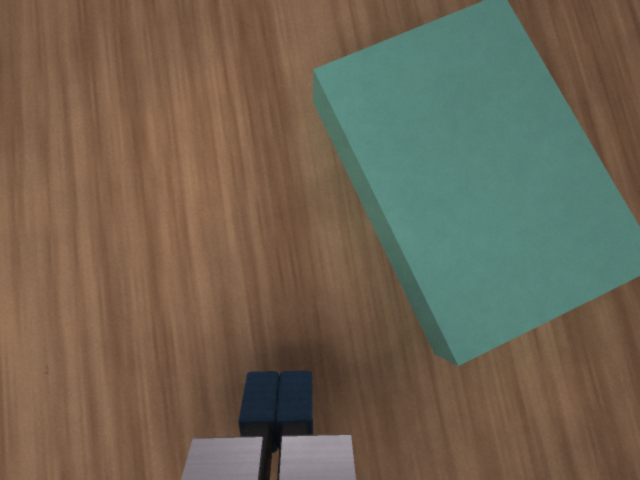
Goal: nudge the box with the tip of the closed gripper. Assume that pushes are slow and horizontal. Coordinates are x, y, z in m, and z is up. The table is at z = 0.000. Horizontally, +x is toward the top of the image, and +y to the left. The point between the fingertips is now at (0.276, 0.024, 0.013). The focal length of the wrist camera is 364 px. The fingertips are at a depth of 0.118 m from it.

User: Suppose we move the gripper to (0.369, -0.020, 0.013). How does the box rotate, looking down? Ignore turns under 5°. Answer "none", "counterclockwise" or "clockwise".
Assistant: clockwise
